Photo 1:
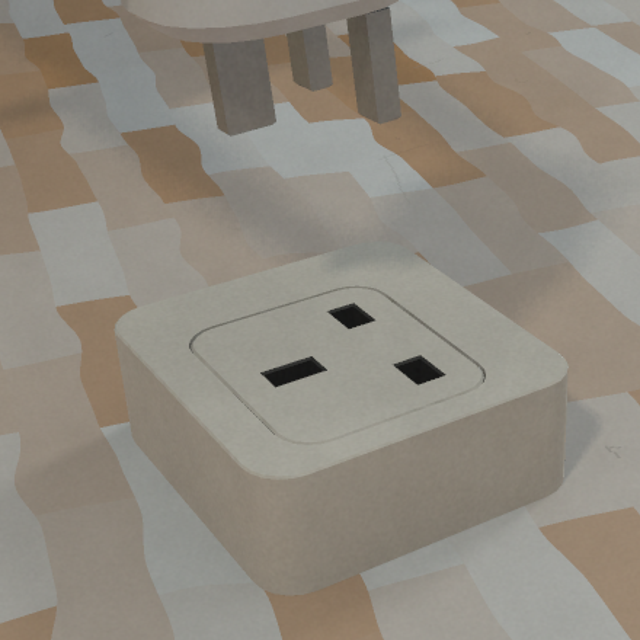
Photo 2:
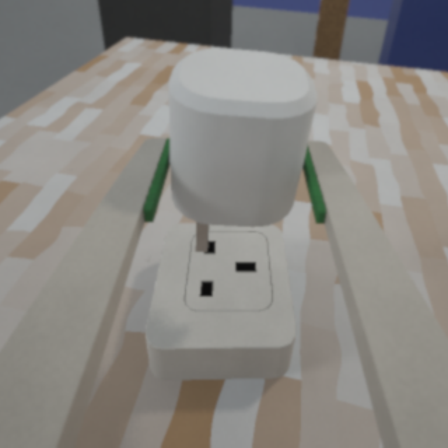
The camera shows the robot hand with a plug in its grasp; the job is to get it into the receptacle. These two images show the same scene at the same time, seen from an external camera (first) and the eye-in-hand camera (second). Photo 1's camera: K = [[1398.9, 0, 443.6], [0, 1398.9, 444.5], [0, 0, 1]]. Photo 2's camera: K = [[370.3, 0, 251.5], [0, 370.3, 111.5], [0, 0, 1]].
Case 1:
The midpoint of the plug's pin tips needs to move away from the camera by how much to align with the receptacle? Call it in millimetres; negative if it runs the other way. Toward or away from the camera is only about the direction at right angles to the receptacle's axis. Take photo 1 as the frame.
-9.3
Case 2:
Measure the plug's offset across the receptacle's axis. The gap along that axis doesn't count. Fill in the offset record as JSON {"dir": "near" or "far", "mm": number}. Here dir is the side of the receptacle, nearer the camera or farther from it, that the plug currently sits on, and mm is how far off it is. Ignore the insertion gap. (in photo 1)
{"dir": "far", "mm": 9.3}
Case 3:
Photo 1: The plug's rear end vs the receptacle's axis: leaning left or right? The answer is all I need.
Left
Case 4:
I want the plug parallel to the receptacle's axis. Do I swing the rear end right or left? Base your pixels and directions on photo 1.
Right
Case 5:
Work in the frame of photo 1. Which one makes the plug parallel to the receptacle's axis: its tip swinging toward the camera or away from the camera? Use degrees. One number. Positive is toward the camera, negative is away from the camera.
-2
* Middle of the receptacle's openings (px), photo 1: (334, 358)
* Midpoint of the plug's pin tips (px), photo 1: (291, 116)
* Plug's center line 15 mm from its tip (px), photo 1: (276, 18)
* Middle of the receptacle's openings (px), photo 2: (229, 266)
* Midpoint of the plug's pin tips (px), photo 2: (229, 221)
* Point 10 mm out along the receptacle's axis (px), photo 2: (230, 251)
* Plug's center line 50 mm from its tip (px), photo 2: (240, 111)
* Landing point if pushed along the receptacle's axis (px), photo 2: (227, 286)
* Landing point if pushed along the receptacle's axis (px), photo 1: (308, 332)
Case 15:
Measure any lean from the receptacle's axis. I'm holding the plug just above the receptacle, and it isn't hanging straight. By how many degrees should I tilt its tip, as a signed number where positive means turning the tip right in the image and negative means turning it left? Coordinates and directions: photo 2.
2°
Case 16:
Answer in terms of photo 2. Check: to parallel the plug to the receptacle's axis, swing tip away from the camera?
No
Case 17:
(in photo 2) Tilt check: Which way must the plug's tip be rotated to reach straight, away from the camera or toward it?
The tip must be rotated 4° toward the camera.
